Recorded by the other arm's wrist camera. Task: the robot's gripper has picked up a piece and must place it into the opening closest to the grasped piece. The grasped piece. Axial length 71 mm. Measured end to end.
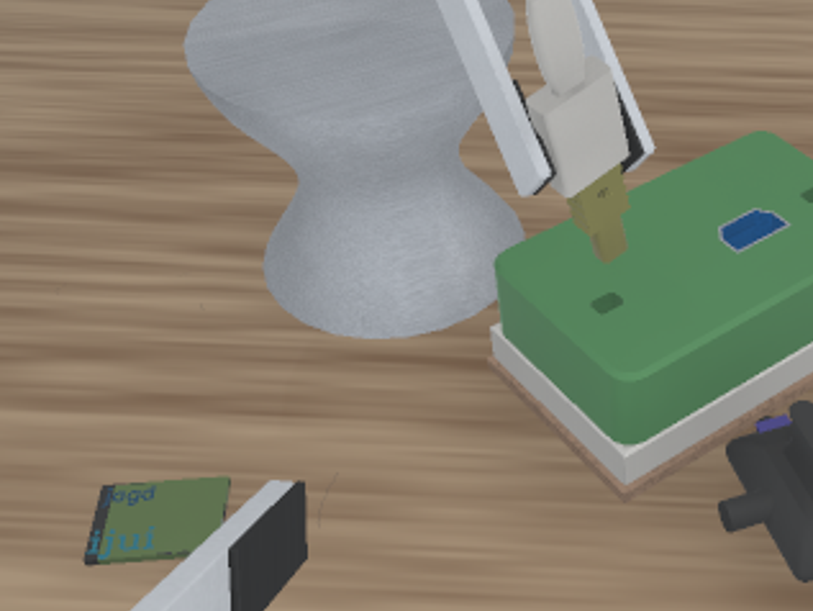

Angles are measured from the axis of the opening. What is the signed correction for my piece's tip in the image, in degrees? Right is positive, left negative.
-9°
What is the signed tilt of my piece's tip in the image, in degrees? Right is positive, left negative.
9°
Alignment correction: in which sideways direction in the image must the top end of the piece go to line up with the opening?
Right
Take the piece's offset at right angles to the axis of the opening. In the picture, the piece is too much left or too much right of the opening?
Too much right
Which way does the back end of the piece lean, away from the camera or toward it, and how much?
Toward the camera, 8 degrees.
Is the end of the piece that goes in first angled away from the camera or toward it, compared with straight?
away
